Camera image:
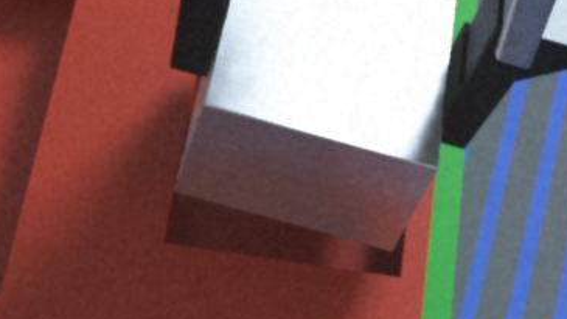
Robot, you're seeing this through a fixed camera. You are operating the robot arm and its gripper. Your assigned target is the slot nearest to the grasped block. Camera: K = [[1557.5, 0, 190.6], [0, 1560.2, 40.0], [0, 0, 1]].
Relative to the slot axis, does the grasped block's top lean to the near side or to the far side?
far side
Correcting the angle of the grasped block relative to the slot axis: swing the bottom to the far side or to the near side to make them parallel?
far side
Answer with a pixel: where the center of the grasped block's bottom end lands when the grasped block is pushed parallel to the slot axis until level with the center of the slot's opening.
[297, 151]
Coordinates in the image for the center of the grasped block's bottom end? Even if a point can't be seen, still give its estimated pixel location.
[298, 134]
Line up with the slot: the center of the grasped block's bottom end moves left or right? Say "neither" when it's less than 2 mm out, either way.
neither
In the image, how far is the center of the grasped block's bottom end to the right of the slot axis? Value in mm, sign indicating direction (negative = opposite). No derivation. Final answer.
0
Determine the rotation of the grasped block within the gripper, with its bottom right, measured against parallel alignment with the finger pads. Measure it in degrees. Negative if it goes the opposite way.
0
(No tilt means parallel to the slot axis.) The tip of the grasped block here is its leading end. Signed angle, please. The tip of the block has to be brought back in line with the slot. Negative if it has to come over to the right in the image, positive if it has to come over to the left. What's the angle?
-12°
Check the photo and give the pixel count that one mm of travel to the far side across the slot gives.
4.0
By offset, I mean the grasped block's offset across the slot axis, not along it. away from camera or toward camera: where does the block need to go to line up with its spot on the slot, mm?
toward camera, 1 mm
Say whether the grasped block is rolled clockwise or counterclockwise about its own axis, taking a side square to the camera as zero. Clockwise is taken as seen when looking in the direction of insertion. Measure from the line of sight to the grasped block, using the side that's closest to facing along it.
counterclockwise
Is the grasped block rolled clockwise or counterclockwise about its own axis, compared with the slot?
clockwise
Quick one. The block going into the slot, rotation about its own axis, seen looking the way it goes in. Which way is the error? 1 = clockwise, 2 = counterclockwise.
1
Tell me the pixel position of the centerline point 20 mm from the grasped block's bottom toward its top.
[322, 78]
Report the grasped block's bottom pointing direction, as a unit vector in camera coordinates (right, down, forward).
[-0.19, 0.62, 0.76]
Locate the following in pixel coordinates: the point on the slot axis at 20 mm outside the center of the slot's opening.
[300, 108]
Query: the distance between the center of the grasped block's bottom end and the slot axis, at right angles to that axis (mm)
1
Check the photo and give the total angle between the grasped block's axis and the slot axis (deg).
13
